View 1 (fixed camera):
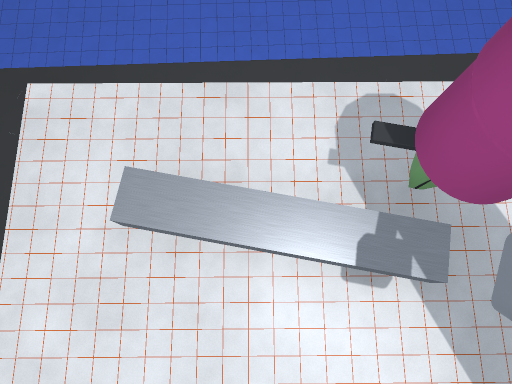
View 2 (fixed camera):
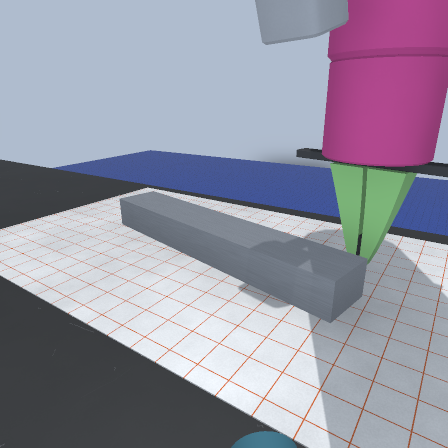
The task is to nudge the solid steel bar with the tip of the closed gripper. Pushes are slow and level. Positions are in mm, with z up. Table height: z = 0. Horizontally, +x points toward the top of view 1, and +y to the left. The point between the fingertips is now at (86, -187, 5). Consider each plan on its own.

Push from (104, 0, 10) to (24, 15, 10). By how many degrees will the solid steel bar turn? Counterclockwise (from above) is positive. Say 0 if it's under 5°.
27

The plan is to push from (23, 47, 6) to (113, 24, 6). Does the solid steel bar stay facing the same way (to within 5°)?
No.

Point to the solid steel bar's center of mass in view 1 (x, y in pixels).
(279, 225)

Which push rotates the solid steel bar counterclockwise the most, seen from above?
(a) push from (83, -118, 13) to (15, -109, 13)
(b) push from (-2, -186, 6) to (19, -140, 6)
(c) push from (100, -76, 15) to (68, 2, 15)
(c)

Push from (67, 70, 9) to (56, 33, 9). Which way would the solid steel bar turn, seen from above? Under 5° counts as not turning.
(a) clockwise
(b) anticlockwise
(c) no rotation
c

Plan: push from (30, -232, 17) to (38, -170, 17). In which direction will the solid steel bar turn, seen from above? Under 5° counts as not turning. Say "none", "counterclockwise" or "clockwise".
none
